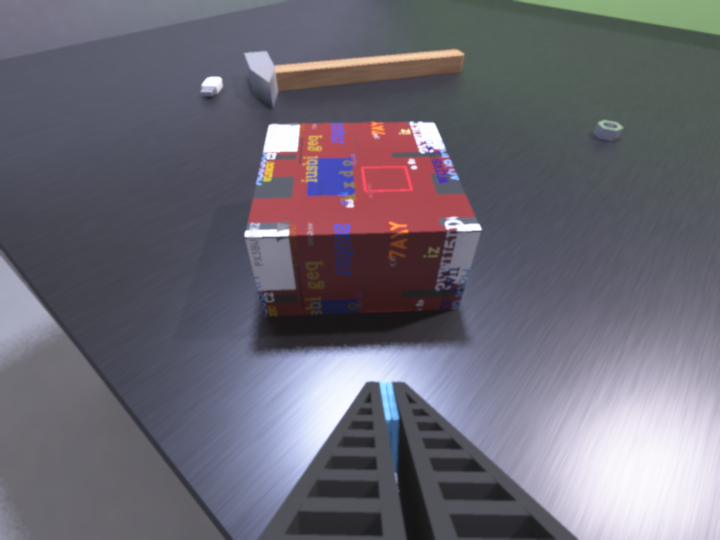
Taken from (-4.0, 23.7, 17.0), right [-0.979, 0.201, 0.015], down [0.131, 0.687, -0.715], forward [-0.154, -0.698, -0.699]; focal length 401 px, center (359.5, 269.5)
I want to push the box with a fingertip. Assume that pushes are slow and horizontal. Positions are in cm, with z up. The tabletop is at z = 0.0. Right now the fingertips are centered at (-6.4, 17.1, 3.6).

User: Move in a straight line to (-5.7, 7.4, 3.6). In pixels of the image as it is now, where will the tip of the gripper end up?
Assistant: (325, 236)

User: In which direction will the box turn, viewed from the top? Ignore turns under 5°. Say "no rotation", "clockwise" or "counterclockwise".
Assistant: clockwise
